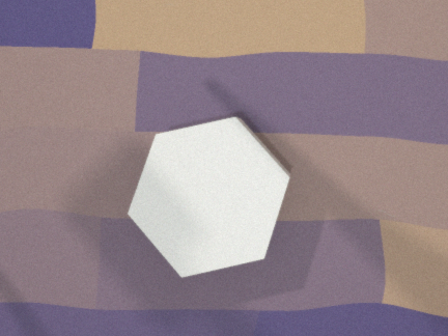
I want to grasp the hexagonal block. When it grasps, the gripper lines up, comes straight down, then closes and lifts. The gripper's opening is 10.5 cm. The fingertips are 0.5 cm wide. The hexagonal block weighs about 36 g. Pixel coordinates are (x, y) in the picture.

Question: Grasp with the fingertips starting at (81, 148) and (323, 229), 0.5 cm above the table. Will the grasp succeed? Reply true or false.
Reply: true
